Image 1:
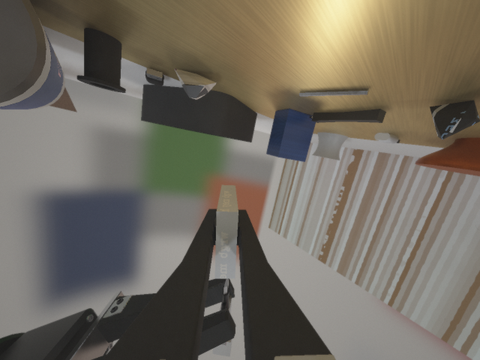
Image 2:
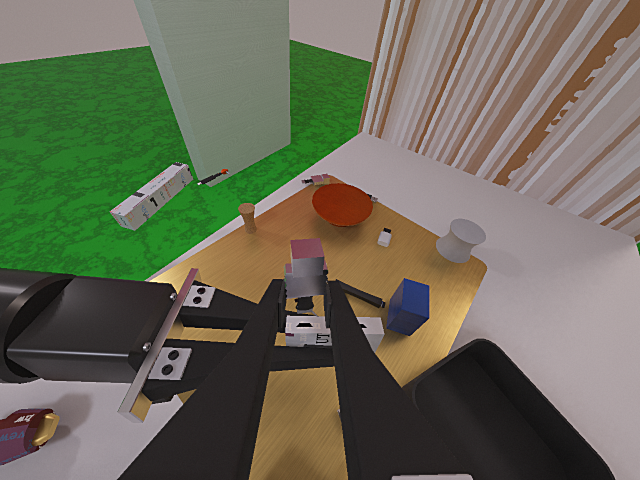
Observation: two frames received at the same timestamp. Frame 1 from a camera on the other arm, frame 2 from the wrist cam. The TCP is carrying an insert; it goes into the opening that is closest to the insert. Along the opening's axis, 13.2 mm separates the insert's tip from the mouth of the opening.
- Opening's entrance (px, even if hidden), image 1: (224, 265)
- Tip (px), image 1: (226, 282)
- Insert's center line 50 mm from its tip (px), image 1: (223, 339)
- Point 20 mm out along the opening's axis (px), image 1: (223, 290)
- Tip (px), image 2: (304, 311)
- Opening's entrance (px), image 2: (304, 324)
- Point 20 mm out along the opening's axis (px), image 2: (305, 307)
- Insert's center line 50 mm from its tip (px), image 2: (306, 255)
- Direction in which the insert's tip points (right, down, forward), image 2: [-0.07, 0.73, 0.68]
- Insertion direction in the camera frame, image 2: [-0.07, 0.74, 0.67]
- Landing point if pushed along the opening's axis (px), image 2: (304, 322)
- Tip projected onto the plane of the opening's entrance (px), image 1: (227, 265)
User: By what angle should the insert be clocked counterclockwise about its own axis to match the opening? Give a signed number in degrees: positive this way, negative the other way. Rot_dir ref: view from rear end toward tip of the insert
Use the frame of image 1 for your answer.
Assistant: -9
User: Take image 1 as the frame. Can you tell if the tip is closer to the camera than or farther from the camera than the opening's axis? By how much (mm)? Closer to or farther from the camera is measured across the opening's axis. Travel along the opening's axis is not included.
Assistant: Closer, 0.3 mm
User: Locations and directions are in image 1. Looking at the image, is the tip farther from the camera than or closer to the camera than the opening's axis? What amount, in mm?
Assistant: Closer, 0.3 mm
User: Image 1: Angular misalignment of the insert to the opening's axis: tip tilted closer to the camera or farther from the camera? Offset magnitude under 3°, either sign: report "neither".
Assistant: neither
